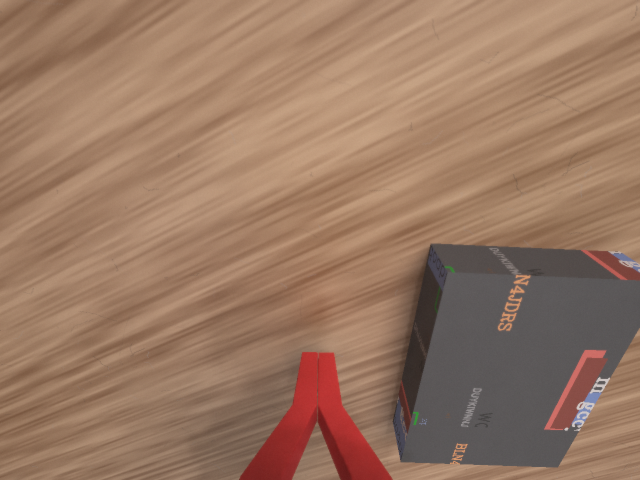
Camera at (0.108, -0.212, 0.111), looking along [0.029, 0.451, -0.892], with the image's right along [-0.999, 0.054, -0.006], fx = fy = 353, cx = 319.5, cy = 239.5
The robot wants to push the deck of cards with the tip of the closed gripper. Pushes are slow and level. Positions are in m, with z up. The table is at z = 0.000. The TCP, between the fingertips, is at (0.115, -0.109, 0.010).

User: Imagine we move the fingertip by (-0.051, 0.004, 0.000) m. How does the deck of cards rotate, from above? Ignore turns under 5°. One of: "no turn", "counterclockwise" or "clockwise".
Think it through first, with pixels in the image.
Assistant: The push goes from (317, 361) to (449, 364).
In the image, it goes mostly right.
The center of mass is at (500, 366).
The push's line passes through the center of mass.
Pushing right, through the center of mass, slides it with almost no turn.
Answer: no turn
